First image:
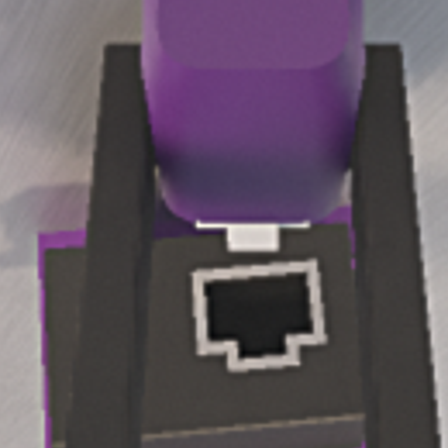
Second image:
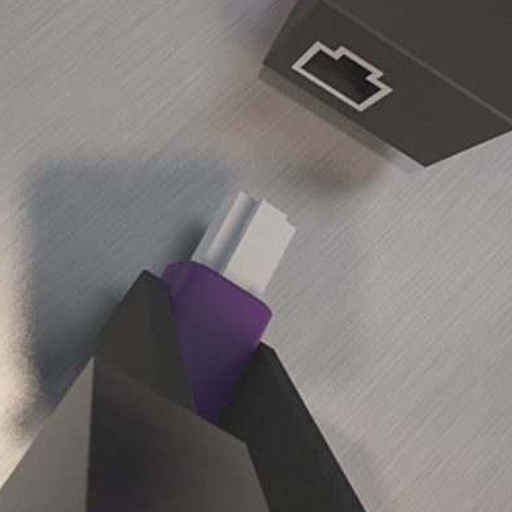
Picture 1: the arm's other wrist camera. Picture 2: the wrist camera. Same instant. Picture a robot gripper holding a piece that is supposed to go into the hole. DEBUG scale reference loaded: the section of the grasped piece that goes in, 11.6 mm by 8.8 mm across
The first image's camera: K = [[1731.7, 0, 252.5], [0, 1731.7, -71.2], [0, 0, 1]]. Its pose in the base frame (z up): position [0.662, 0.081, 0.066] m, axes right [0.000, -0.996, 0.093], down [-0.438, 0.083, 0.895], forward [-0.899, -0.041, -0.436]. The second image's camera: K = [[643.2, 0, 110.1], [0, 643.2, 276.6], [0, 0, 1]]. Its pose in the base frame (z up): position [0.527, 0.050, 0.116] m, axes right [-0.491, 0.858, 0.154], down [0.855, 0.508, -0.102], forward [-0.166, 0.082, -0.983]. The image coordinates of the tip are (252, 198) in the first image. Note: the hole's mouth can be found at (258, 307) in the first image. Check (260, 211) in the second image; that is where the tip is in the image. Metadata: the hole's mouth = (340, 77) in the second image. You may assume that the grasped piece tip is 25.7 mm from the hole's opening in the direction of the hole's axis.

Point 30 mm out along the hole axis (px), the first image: (259, 235)
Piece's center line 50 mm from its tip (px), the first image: (253, 10)
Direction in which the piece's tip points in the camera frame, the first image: [0.00, 0.44, 0.90]
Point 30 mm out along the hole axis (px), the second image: (260, 226)
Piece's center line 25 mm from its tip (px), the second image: (192, 339)
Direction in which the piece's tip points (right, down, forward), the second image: [0.49, -0.86, 0.17]
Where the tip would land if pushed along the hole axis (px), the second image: (325, 90)
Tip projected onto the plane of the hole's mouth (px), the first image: (252, 263)

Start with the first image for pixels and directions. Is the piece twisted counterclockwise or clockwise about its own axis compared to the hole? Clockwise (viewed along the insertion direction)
Clockwise

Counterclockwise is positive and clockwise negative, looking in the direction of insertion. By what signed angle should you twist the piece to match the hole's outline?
+5°

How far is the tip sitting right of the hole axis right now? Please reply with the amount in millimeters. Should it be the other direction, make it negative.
-0.6

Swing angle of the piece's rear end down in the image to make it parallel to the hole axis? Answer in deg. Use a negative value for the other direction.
0

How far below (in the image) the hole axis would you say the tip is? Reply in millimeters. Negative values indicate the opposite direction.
-5.2

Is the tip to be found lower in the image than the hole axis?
No

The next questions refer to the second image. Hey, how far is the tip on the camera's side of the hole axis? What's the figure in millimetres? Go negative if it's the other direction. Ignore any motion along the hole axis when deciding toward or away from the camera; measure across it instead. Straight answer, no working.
-5.1

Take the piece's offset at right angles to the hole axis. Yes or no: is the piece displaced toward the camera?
No
